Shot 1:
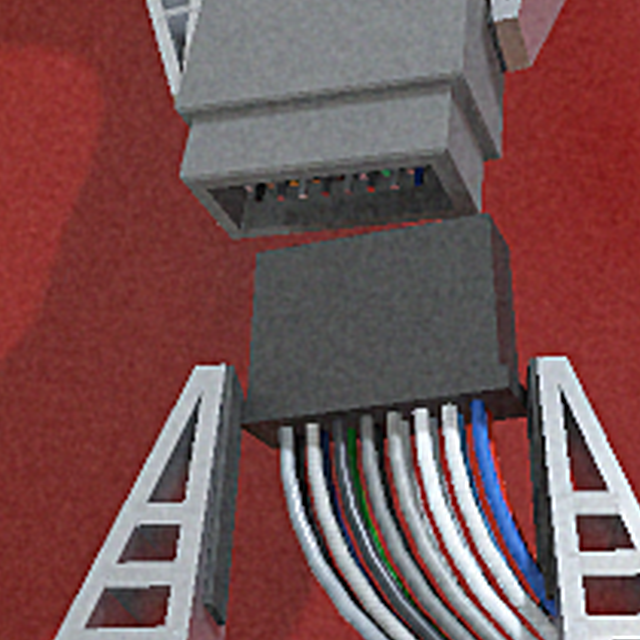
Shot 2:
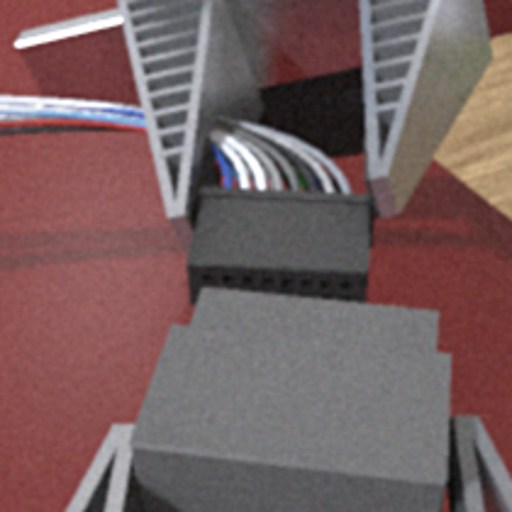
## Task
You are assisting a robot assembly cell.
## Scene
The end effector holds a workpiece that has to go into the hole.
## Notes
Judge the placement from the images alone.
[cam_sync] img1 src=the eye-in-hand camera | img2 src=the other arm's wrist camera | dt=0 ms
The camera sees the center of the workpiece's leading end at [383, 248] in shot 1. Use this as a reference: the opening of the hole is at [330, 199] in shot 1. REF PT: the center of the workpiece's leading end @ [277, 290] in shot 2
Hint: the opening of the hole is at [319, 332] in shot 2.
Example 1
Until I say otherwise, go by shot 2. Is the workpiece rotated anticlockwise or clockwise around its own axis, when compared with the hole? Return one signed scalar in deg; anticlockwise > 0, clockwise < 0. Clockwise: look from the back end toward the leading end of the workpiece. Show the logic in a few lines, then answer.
Across its leading end, its midline runs from [187, 285] to [367, 294]
Matched to the hole, that would run from [187, 286] to [367, 294]
So it's rolled about 1° anticlockwise
=> 1
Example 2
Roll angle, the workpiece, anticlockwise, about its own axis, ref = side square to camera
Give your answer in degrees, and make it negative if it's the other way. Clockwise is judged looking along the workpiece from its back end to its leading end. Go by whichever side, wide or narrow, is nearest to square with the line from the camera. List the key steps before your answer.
Across its leading end, its midline runs from [187, 285] to [367, 294]
Square to the camera, that would run from [187, 277] to [366, 302]
So it's rolled about 7° clockwise
=> -7
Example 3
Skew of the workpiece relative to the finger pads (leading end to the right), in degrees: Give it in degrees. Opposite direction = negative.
1
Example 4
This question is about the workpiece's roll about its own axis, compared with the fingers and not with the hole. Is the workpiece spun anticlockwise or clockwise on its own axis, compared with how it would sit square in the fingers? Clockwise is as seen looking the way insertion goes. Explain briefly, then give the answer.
Across its leading end, its midline runs from [187, 285] to [367, 294]
Square in the fingers, that would run from [192, 305] to [364, 274]
So it's rolled about 17° anticlockwise
=> anticlockwise
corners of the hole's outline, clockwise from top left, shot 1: [205, 189], [431, 164], [455, 209], [240, 230]
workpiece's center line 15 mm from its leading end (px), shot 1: [384, 401]
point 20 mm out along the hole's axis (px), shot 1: [303, 389]
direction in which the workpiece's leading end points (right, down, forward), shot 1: [-0.03, -0.83, 0.56]
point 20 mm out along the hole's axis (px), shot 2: [339, 226]
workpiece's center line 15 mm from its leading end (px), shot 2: [287, 220]
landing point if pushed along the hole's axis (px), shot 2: [268, 326]
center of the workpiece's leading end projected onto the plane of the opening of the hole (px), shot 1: [389, 192]
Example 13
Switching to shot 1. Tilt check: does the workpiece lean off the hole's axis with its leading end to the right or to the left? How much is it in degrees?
left, 6 degrees
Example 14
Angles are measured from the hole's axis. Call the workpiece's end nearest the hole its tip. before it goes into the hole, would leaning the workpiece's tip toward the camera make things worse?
yes
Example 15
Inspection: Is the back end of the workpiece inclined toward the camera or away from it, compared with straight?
The back end is inclined 2° away from the camera.
